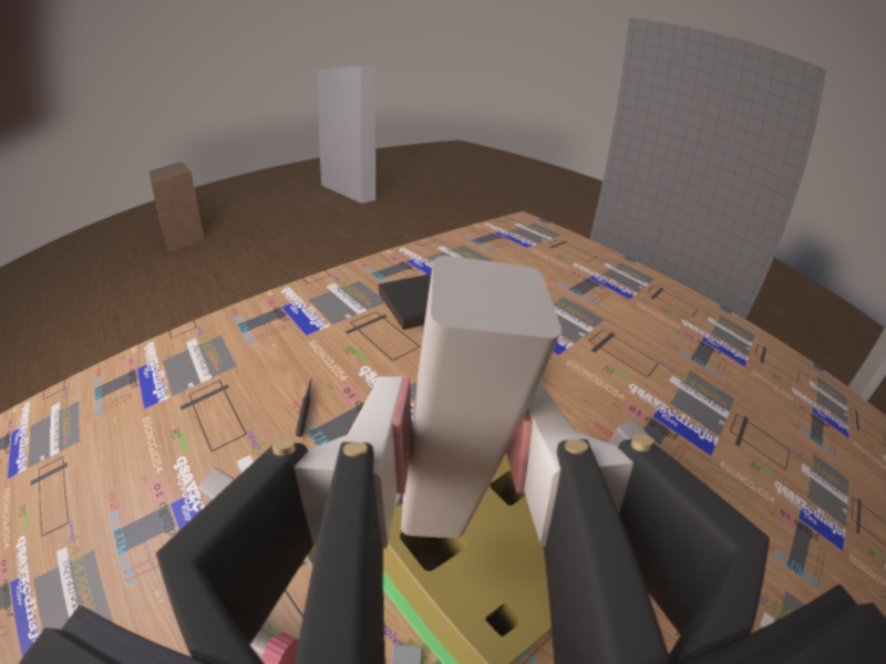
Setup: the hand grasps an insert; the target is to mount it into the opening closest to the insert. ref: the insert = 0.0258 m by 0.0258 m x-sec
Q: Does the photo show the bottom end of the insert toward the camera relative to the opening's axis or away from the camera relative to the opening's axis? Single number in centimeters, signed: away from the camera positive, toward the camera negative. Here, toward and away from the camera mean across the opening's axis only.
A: -0.08

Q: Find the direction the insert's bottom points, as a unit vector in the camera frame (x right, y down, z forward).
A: [-0.13, 0.75, 0.65]

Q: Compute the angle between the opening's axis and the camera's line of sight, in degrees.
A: 22.3

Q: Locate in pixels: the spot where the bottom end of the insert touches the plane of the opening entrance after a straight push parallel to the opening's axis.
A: (430, 541)

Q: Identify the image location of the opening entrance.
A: (433, 540)

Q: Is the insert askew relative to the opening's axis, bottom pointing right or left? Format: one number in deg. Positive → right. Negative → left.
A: -4.6

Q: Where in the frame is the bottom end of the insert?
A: (433, 508)

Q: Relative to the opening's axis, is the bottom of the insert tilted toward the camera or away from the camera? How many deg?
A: 3.3 degrees away

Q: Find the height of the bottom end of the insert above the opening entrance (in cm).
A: 3.84
